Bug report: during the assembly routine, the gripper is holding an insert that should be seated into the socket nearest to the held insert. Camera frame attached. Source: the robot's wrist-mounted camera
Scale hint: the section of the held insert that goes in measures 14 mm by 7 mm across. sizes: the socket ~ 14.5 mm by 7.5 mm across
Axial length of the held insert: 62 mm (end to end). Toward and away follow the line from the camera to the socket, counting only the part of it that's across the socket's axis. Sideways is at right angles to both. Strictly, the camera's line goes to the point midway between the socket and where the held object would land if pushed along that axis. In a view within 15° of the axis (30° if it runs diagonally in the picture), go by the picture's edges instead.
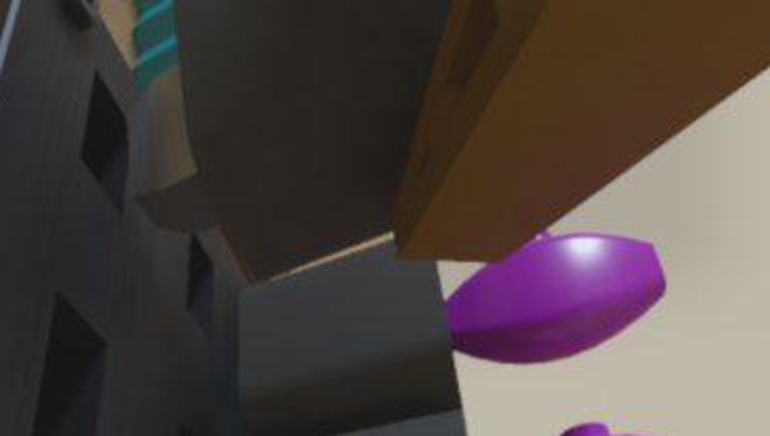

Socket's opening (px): (108, 142)
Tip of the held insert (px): (142, 174)
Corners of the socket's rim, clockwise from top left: (95, 67), (132, 129), (122, 217), (79, 157)
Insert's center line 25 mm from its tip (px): (388, 48)
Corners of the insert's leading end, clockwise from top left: (127, 118), (151, 154), (157, 228), (132, 196)
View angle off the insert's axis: 71°
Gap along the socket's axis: 3.1 mm
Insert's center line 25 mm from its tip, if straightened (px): (390, 57)
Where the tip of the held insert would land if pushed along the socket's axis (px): (117, 185)
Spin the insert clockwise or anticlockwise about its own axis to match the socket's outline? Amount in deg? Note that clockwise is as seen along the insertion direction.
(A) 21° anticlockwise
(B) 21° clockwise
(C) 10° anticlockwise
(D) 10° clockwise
D
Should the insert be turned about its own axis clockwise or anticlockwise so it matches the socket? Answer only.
Clockwise
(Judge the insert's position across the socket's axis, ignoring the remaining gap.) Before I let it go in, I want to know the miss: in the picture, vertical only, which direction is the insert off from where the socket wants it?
Down
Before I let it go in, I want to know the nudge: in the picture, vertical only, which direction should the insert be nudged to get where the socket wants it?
Up
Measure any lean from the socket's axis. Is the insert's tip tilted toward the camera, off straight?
Yes.
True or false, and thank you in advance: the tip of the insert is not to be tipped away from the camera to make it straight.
False
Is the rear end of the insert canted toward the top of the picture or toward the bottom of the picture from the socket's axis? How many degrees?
Up, 1°
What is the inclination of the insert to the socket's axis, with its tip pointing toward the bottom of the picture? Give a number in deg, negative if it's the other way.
1
